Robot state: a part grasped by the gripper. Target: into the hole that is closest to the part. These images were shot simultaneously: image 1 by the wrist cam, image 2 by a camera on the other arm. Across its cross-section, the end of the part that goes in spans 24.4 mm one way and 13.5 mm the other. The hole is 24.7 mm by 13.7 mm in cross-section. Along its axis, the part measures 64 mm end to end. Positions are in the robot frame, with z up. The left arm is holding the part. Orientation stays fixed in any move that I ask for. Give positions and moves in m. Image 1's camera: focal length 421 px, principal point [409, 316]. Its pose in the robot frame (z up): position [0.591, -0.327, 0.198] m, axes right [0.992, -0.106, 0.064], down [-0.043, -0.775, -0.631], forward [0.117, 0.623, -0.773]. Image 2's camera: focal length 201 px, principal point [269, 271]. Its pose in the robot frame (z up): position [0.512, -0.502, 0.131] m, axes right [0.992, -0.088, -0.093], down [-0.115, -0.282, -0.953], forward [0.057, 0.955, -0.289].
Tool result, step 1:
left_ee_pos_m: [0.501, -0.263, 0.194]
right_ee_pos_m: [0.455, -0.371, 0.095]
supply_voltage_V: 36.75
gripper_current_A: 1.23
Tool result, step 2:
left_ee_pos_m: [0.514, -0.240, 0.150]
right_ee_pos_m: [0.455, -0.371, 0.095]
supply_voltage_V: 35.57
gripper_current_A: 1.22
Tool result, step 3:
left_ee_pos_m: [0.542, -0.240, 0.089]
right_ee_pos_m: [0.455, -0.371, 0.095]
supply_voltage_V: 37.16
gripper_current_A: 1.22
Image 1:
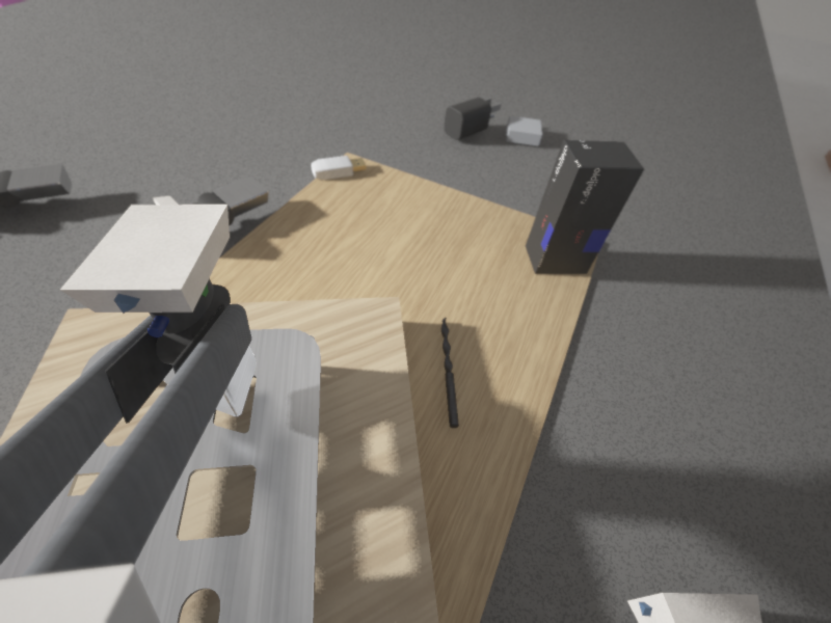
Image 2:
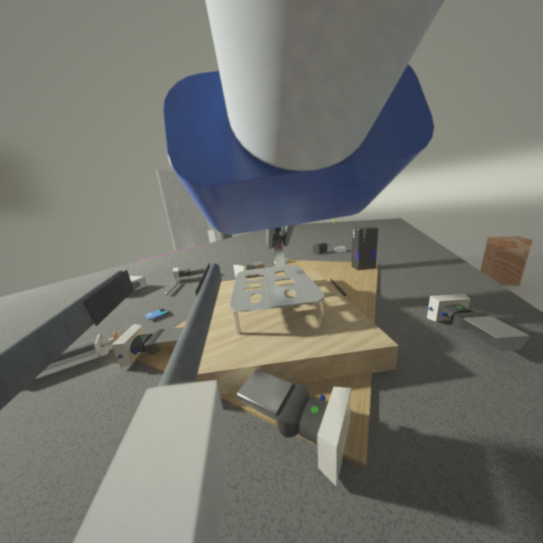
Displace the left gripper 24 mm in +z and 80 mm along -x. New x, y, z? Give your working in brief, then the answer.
Now at [0.542, -0.240, 0.089]
Move by [-0.080, 0.000, 0.024]
x: 0.542 - 0.080 = 0.462
y: -0.240 + 0.000 = -0.240
z: 0.089 + 0.024 = 0.113
Final answer: [0.462, -0.240, 0.113]
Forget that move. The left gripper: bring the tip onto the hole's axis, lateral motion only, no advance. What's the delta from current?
[-0.002, 0.000, 0.000]
